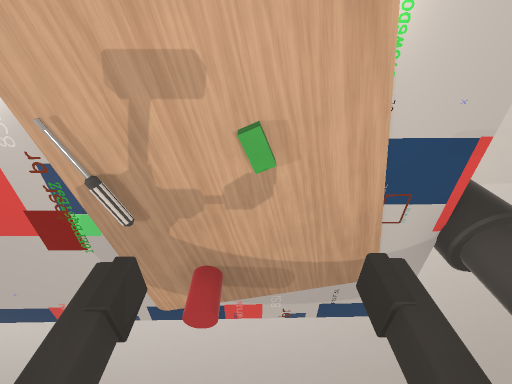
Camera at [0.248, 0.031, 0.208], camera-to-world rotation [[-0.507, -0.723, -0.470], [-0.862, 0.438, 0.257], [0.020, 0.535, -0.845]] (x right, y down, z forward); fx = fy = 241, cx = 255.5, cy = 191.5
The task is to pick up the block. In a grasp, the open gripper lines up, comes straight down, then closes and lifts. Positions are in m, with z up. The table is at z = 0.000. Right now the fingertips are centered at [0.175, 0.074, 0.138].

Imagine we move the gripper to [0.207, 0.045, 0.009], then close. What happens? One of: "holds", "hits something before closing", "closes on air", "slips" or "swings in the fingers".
closes on air

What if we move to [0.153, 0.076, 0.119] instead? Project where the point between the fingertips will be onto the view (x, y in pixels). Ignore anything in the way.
[270, 267]

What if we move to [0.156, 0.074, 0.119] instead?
[269, 261]

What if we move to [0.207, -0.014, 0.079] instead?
[374, 69]

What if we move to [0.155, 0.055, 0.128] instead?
[306, 264]
